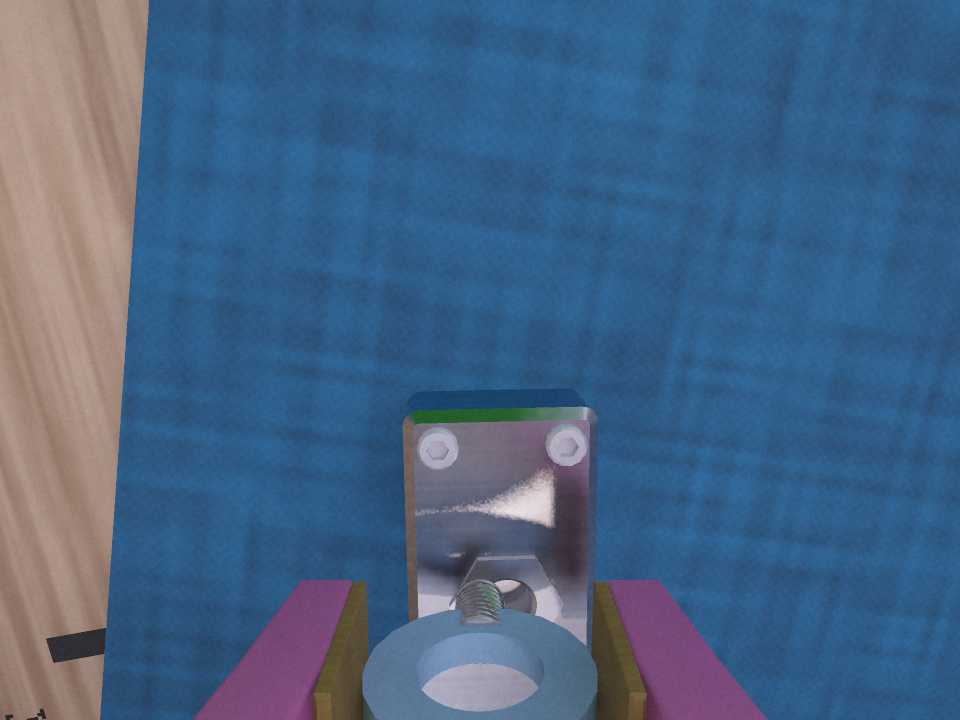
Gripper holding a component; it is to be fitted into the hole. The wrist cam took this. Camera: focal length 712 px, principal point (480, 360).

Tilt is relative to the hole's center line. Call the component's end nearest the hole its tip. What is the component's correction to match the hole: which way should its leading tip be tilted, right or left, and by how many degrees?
Left, 2.6 degrees

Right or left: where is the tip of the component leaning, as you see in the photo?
right

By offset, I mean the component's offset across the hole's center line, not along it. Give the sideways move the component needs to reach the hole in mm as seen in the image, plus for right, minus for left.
+4 mm

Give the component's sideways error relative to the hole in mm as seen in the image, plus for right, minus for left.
-4 mm

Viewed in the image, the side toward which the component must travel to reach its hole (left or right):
Right

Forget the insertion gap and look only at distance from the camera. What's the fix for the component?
Move it away from the camera.

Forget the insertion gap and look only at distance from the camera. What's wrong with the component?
Too close to the camera.

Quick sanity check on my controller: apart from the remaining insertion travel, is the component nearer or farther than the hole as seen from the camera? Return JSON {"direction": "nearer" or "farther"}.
{"direction": "nearer"}
